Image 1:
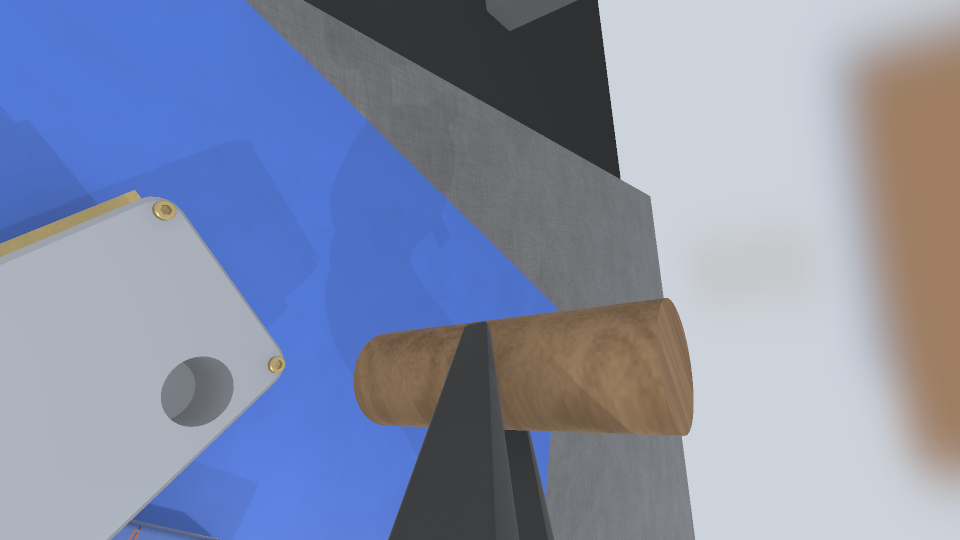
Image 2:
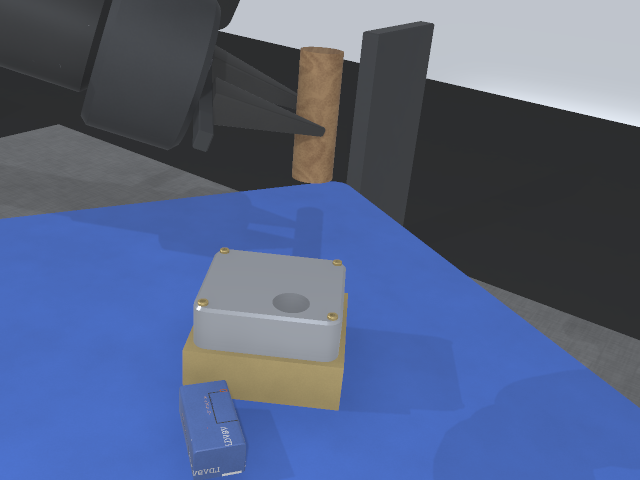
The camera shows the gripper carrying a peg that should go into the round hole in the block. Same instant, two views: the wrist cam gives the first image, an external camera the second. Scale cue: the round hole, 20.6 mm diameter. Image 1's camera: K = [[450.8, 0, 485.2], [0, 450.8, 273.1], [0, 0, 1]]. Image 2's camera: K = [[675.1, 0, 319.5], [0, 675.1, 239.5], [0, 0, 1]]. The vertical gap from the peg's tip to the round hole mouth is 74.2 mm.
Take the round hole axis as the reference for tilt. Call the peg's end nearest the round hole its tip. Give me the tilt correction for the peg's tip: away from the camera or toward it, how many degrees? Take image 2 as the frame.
Away from the camera, 3°

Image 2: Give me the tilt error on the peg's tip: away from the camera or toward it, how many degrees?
Toward the camera, 3°
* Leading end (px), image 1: (389, 378)
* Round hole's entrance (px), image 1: (199, 390)
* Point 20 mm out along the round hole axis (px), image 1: (236, 392)
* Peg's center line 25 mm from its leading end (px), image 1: (480, 373)
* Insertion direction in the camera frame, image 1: [-0.84, 0.12, 0.52]
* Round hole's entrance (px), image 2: (291, 302)
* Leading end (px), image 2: (312, 176)
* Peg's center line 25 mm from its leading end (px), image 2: (316, 127)
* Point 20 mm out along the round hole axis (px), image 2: (293, 270)
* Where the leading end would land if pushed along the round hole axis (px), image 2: (301, 303)
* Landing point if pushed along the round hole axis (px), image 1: (214, 377)

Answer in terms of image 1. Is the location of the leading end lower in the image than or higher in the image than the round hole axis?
Higher
